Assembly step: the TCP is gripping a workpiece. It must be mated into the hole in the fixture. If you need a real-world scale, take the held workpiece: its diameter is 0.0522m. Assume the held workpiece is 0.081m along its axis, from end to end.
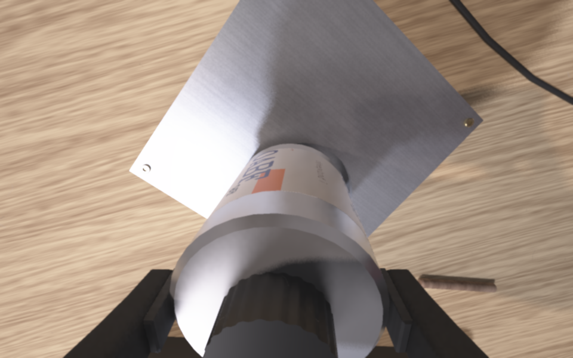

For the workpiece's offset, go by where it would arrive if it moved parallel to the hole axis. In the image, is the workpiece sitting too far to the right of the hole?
No

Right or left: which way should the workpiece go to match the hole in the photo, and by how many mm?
Right, 4.4 mm

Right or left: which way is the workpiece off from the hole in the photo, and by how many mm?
Left, 4.4 mm

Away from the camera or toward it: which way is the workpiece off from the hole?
toward

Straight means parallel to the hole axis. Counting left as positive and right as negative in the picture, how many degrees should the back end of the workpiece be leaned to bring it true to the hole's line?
-7.7°

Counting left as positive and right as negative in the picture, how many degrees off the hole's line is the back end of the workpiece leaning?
7.7°
